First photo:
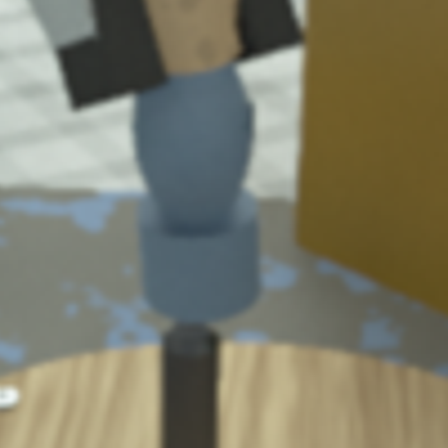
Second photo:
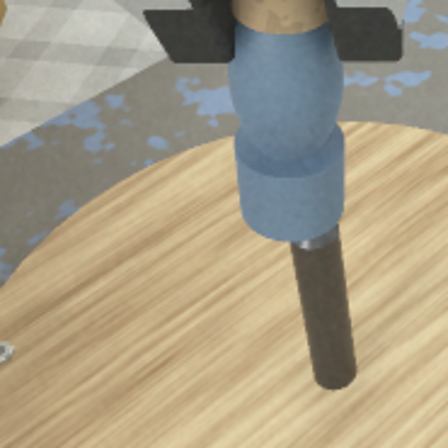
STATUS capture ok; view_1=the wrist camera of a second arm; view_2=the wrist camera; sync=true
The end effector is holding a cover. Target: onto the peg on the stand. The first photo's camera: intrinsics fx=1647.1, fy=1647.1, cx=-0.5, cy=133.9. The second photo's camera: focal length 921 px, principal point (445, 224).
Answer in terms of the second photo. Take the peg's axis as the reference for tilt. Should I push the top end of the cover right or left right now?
Left
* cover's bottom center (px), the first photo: (201, 291)
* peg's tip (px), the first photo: (190, 330)
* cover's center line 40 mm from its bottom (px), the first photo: (185, 28)
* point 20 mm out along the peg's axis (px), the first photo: (192, 201)
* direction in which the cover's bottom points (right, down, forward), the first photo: [0.11, 0.89, 0.45]
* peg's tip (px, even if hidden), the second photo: (312, 223)
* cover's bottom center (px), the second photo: (292, 205)
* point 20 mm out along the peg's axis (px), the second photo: (297, 129)
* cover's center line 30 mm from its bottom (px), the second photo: (285, 48)
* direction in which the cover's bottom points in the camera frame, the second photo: [-0.08, 0.70, 0.71]
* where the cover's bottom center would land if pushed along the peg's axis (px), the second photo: (296, 227)
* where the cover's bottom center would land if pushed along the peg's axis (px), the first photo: (201, 322)
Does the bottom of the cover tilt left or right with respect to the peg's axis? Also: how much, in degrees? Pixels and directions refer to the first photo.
right, 4°
